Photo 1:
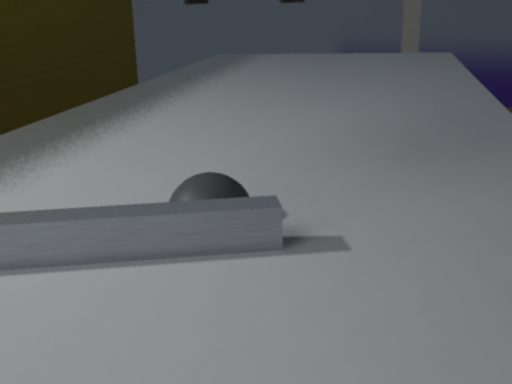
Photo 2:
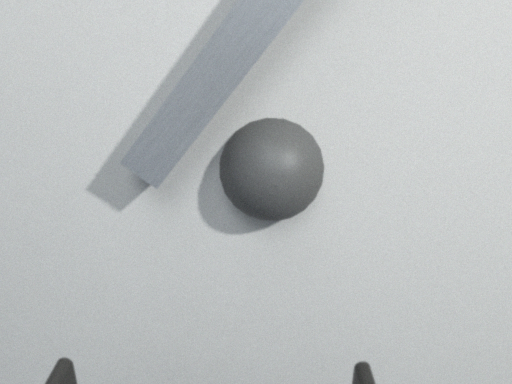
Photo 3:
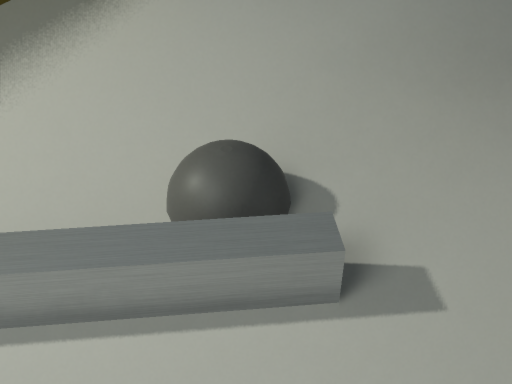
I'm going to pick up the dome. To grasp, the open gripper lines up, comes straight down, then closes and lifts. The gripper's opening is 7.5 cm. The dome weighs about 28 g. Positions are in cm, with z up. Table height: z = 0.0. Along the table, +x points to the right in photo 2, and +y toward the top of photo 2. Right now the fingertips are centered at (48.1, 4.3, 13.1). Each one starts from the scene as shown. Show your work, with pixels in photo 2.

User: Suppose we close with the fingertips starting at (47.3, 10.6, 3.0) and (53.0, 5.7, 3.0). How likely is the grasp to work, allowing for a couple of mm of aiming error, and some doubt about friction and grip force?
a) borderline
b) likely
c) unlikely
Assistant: Open fingertips: (209, 88) and (333, 191)
Their height above the table: 3.0 cm
Way in: clear.
Between the pads: nothing. They close 0.4 cm short of it.
Answer: c

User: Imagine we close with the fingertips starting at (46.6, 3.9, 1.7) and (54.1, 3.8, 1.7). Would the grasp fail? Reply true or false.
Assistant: Open fingertips: (204, 213) and (348, 215)
Their height above the table: 1.7 cm
Way in: clear.
The fingers overlap it by 0.9 cm from their tips.
They meet a corner or a slope.
That's too steep for friction to hold.
Answer: true
